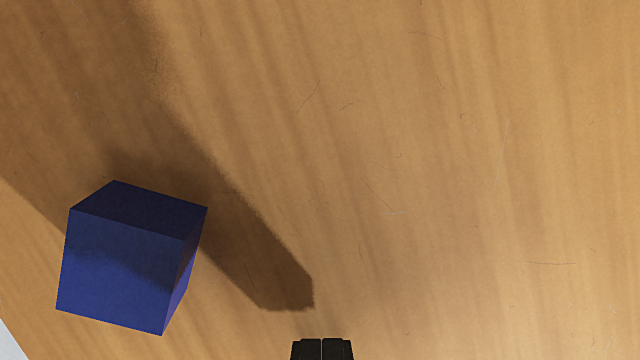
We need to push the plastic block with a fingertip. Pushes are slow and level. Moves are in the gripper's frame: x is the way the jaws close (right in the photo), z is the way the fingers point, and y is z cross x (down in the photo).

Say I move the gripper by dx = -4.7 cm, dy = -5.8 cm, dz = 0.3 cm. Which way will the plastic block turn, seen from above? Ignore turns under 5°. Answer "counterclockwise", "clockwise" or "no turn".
counterclockwise

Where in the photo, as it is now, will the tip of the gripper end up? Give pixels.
(168, 205)

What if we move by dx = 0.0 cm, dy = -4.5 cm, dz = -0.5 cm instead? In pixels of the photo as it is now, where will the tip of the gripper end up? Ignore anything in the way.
(320, 252)

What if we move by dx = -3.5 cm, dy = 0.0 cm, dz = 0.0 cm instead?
(222, 355)
